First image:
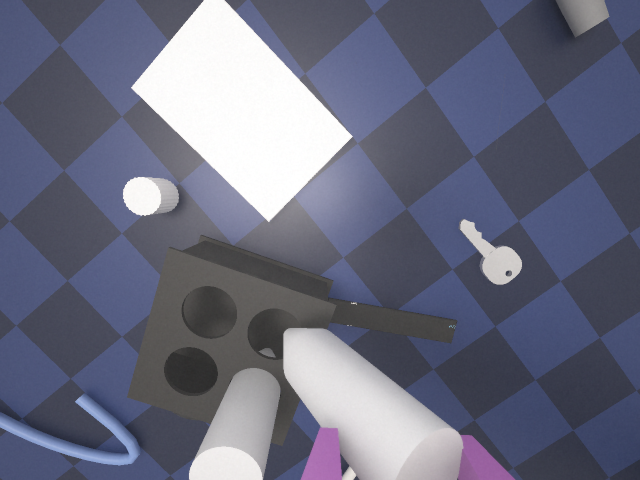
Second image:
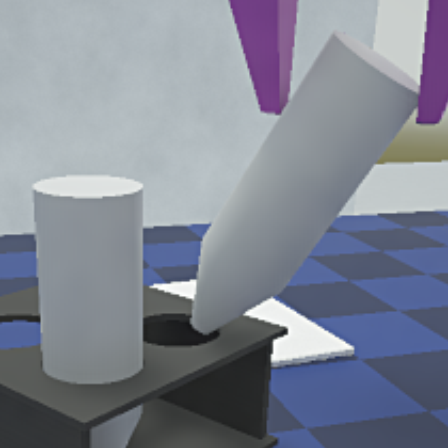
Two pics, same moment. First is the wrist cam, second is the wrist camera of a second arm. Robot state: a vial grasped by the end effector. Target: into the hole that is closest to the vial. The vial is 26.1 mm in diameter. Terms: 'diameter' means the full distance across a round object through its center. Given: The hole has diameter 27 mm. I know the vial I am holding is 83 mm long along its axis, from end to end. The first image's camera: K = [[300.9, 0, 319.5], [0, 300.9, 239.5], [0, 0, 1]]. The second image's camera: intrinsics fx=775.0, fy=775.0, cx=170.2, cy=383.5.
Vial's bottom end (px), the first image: [289, 334]
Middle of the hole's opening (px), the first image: [274, 334]
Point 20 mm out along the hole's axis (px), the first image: [267, 357]
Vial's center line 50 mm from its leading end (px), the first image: [349, 396]
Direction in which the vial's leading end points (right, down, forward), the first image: [-0.50, -0.15, 0.85]
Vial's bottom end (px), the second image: [200, 326]
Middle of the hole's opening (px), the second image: [175, 329]
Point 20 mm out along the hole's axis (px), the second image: [177, 263]
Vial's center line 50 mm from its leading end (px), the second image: [298, 182]
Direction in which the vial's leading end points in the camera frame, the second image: [-0.48, 0.69, 0.54]
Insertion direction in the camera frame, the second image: [-0.02, 0.90, 0.43]
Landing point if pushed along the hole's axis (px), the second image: [200, 332]
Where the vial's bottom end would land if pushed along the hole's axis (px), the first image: [289, 332]

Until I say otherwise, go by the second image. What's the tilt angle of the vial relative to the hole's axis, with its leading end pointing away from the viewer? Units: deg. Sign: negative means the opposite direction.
+12

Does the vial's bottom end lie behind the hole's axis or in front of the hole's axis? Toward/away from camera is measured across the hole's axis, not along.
In front

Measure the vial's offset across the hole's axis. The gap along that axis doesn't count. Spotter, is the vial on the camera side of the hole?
Yes

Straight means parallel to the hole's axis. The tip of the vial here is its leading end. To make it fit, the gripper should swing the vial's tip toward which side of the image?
Right

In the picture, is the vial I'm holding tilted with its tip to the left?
Yes

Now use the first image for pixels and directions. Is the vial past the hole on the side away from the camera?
No

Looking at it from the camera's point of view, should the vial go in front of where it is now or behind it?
behind
